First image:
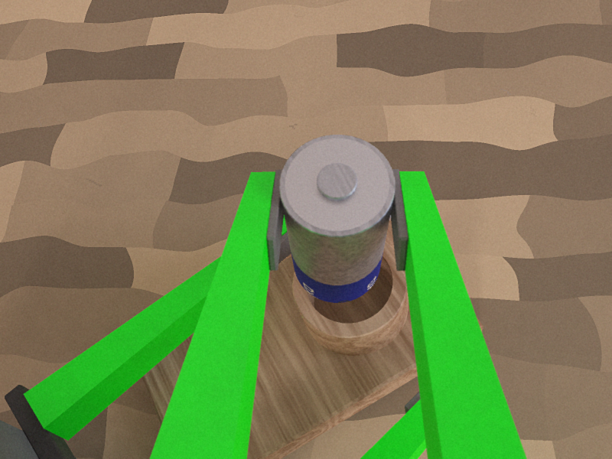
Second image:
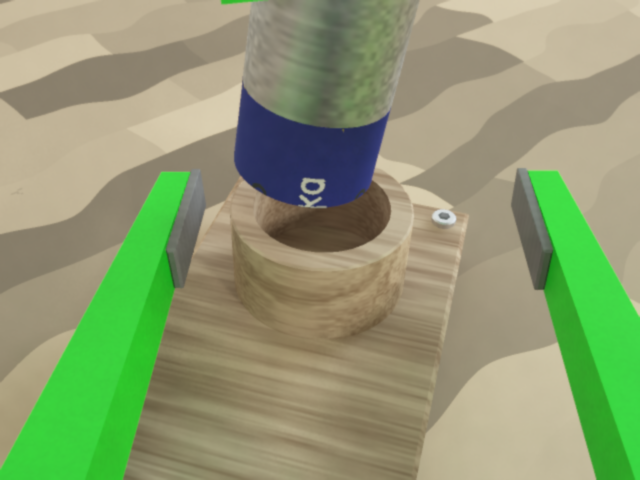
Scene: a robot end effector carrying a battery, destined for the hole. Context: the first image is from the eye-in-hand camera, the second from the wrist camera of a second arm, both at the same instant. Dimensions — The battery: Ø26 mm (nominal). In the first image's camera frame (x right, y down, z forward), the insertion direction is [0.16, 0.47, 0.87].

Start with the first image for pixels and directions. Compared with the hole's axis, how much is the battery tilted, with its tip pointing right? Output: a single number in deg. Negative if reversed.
-6

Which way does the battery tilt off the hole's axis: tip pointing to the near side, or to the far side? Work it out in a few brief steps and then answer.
If it were straight, the battery would be seen about 26° from end-on
It's seen about 20° from end-on
Its upper end leans 26 - 20 = 6° to the near side, so its tip points to the far side
Answer: far side

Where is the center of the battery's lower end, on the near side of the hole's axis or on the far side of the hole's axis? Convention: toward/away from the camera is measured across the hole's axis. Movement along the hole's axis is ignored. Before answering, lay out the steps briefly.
The first image: tip at x=336, y=261, hole at x=348, y=281
The second image: tip at x=303, y=165, hole at x=322, y=205
Let g be the gap along the axis, d the offset away from the first image's camera, and s the offset to the right in the first image
s ≈ -1.9 mm
In the first image it looks 6.8 mm out along the axis: 0.4 g + 0.92 d + 0.01 s = 6.8
In the second image it looks 7.3 mm out along the axis: 0.78 g + 0.32 d + 0.54 s = 7.3
Solving: g = 9.3 mm, d = 3.4 mm
Answer: far side
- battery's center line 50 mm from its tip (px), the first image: x=337, y=183
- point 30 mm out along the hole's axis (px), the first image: x=337, y=237
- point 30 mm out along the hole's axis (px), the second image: x=327, y=66
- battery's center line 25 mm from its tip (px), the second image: x=326, y=41
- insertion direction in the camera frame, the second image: [-0.03, 0.75, 0.67]
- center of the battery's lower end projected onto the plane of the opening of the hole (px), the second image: x=302, y=204
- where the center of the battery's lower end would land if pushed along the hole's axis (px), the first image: x=340, y=273
